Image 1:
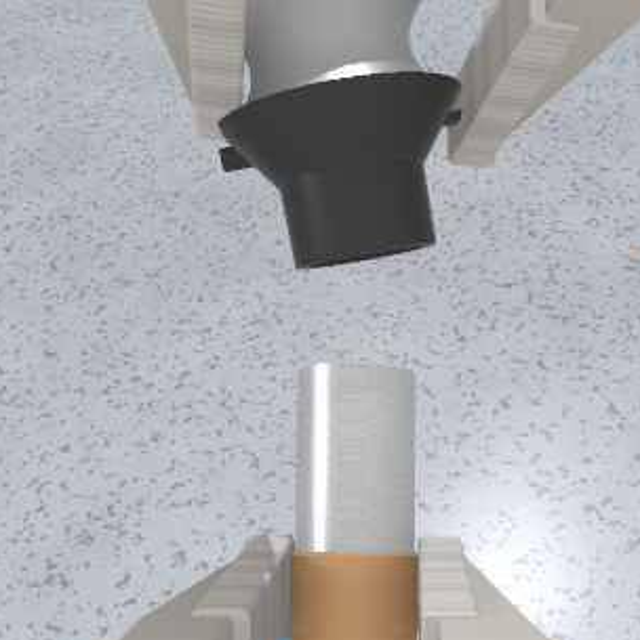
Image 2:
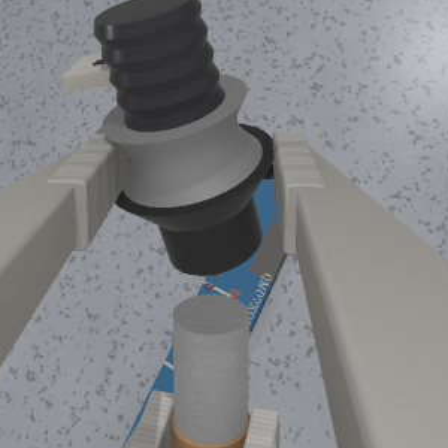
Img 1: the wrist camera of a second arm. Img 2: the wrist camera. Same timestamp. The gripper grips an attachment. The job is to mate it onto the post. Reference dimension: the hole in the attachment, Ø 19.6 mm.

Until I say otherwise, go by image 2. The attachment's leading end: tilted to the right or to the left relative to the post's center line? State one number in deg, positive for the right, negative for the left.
14
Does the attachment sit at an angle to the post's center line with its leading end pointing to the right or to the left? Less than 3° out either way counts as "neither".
Right
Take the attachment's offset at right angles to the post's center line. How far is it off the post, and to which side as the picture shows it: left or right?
1.0 mm to the right
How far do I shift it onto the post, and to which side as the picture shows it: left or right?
1.0 mm to the left
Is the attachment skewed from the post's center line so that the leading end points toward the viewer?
No
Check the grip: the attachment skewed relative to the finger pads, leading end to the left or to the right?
Right
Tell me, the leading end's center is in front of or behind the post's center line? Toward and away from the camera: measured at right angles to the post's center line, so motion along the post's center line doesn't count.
In front
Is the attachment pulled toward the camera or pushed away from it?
pulled
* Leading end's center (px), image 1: (366, 256)
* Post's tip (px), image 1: (357, 374)
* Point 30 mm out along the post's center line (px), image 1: (358, 199)
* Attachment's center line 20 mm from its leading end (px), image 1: (343, 130)
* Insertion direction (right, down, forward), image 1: [-0.01, 1.00, -0.07]
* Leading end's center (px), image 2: (215, 243)
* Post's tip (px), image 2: (211, 313)
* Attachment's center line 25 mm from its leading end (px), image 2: (189, 156)
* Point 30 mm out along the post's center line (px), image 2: (211, 200)
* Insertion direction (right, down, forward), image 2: [0.00, 0.99, 0.16]
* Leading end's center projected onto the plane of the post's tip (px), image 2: (215, 316)
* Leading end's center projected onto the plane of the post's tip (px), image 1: (365, 373)
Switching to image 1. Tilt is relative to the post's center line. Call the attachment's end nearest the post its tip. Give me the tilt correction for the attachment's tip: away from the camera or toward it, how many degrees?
Toward the camera, 16°
